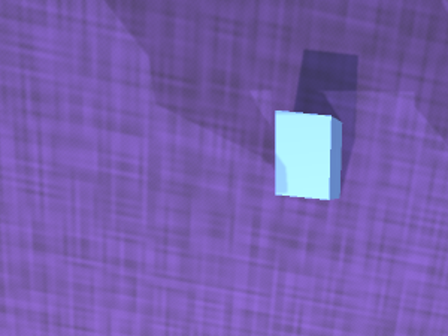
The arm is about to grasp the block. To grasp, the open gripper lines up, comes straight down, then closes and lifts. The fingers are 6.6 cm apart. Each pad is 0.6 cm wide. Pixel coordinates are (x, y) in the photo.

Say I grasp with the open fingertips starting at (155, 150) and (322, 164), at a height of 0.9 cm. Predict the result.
A finger hits the block on the way in.
